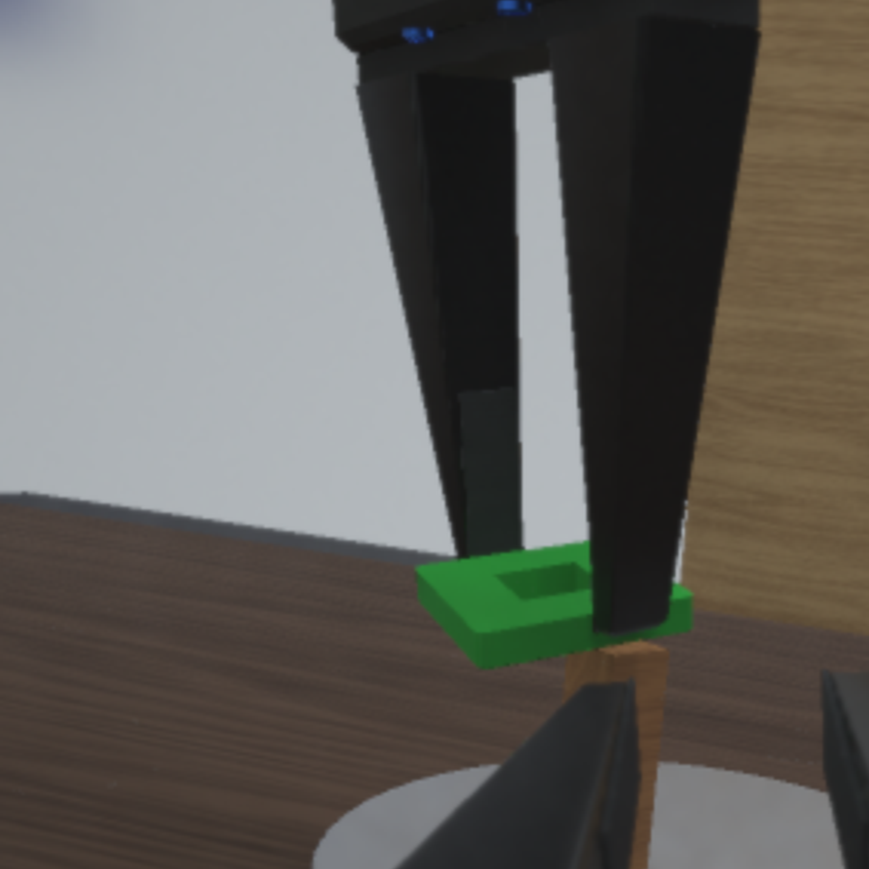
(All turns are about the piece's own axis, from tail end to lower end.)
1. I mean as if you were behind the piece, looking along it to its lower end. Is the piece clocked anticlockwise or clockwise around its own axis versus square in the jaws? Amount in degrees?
11° clockwise

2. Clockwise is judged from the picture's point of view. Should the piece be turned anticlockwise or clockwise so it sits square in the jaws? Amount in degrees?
11° anticlockwise

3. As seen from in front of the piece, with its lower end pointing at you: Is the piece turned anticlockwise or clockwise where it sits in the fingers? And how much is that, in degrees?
11° anticlockwise

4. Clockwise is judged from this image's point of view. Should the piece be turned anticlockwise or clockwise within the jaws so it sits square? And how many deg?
11° anticlockwise
